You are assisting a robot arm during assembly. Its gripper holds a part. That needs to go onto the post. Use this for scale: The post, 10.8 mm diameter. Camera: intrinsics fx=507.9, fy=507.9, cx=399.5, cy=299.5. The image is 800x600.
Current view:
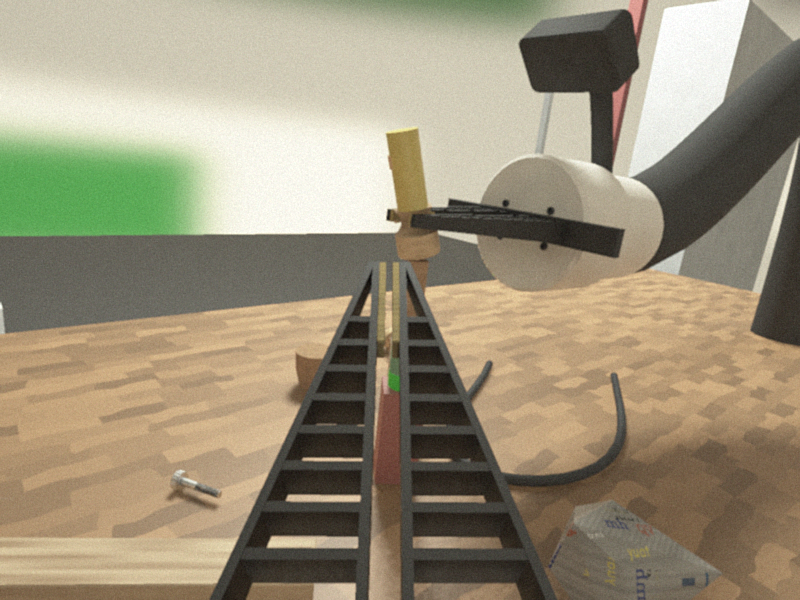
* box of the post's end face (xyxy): [408, 257, 429, 262]
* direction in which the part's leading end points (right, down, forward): [0.15, 0.91, 0.39]
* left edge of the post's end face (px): (408, 258)
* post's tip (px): (418, 259)
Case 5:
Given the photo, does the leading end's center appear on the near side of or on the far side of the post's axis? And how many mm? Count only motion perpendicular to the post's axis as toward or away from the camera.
Can't tell exactly from this view: probably between 8.0 mm to the near side and 4.0 mm to the far side. A closer look or another angle would help.
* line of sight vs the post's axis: 80°
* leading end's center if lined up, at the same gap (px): (419, 253)
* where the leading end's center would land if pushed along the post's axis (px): (418, 259)
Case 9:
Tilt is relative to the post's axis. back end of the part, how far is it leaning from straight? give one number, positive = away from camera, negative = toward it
-9°
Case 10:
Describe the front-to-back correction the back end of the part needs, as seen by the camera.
Leaning away from the camera
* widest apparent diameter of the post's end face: 21 px
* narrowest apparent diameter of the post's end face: 4 px
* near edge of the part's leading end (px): (419, 259)
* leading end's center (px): (419, 253)
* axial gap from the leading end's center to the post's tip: 3.6 mm
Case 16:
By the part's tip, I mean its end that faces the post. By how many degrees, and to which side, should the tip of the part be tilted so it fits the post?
14° to the left
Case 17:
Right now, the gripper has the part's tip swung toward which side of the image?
Right
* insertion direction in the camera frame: [-0.11, 0.96, 0.26]
